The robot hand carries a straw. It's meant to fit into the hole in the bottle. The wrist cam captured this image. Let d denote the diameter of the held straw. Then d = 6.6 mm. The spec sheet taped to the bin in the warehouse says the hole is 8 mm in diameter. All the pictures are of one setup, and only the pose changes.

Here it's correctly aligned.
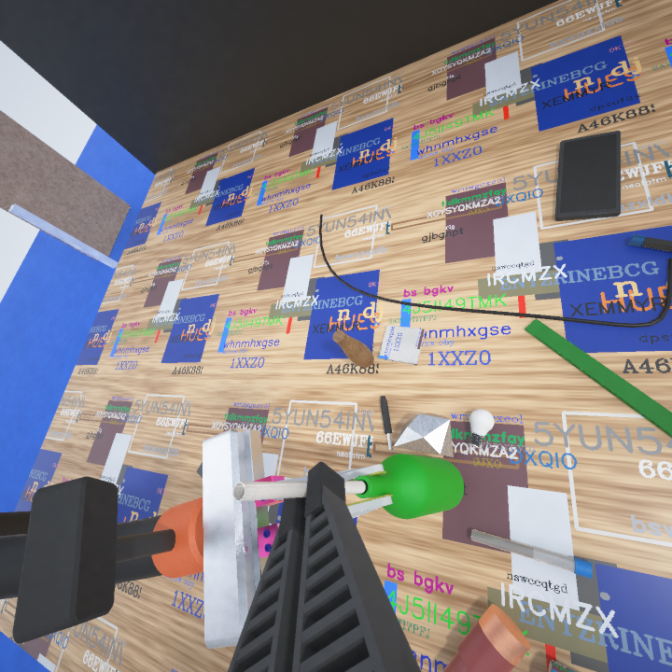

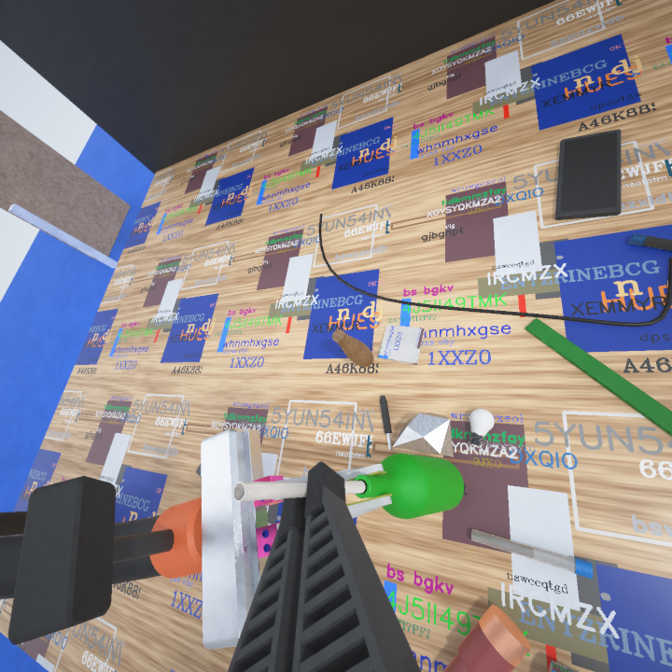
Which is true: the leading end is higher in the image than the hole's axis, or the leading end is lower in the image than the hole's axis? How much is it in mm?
Lower, 0.1 mm

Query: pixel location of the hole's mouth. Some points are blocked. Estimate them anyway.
(361, 486)

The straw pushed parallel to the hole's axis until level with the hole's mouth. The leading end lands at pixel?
(360, 486)

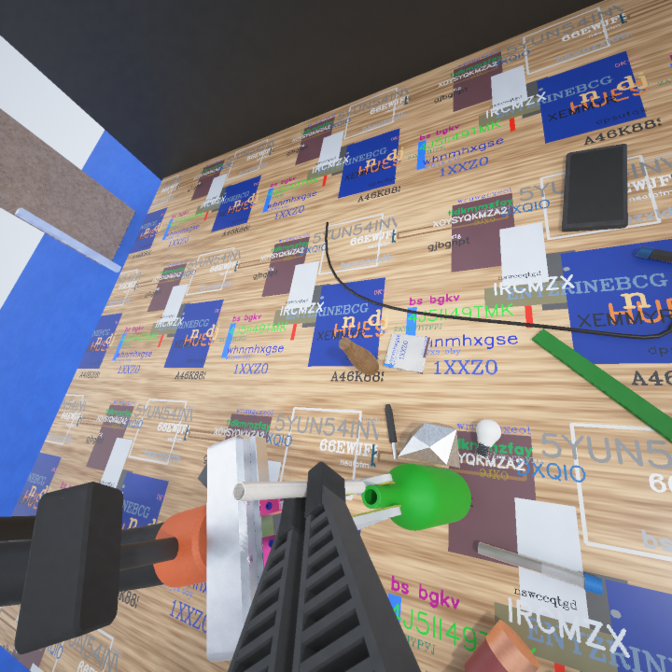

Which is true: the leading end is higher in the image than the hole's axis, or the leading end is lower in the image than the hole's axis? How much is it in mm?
Higher, 5.1 mm

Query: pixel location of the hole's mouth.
(370, 496)

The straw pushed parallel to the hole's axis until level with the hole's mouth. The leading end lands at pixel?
(363, 486)
